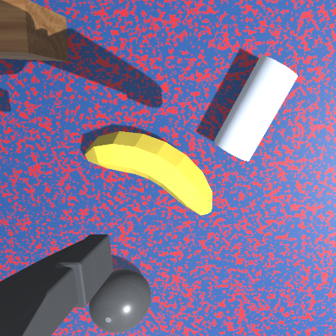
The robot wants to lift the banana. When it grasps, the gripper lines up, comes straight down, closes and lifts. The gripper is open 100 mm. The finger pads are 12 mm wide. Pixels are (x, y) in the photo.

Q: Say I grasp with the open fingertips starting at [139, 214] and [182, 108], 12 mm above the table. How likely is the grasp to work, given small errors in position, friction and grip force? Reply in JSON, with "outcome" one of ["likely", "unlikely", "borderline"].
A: {"outcome": "likely"}
